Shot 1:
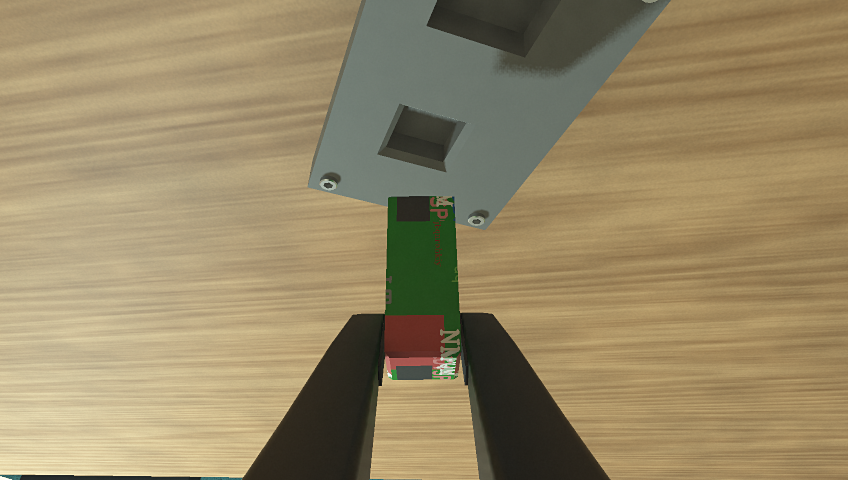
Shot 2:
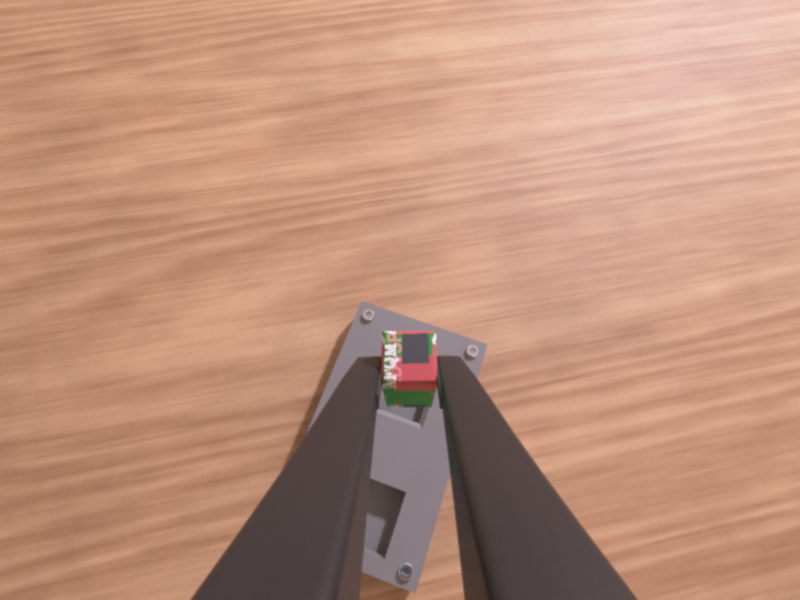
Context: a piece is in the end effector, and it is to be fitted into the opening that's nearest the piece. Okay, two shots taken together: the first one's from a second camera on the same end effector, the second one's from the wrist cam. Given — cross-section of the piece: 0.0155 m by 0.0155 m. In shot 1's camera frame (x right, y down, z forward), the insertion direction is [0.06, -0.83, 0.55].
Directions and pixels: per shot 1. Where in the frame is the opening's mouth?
(424, 140)

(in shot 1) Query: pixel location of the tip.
(421, 212)

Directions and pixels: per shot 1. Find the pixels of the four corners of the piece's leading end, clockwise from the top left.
(392, 196), (449, 195), (447, 226), (394, 227)

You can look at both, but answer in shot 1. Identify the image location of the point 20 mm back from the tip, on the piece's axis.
(422, 284)

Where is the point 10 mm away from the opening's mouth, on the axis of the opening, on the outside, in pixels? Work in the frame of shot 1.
(423, 169)

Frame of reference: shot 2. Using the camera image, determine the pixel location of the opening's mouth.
(406, 395)

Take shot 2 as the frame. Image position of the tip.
(409, 386)

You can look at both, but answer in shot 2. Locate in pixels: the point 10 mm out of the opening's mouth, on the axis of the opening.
(407, 391)

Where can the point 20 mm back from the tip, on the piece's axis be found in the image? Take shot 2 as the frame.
(409, 373)

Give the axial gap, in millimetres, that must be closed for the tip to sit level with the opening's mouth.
24.1 mm

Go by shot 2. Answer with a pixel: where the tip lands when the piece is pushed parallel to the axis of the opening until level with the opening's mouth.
(405, 397)

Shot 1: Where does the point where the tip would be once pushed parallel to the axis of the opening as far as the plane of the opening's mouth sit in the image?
(425, 139)

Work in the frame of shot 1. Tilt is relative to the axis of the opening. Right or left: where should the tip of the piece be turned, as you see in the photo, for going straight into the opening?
right

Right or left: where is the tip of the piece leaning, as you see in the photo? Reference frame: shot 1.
left

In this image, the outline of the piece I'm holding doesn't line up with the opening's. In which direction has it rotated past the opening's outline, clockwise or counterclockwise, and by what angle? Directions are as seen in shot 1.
Counterclockwise, 20°.

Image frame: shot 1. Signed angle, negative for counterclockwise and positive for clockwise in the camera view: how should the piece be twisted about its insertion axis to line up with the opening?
20°

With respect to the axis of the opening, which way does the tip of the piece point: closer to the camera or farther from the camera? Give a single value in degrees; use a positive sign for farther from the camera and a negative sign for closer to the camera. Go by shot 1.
-1

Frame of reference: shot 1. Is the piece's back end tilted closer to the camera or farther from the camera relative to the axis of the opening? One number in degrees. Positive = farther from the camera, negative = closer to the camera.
1

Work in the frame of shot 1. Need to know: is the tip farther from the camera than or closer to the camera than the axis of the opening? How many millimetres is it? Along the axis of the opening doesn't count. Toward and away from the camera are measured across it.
0.5 mm closer

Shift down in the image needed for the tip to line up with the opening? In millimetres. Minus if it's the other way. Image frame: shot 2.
-0.5

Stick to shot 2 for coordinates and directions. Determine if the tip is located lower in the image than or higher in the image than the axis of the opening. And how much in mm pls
0.5 mm lower
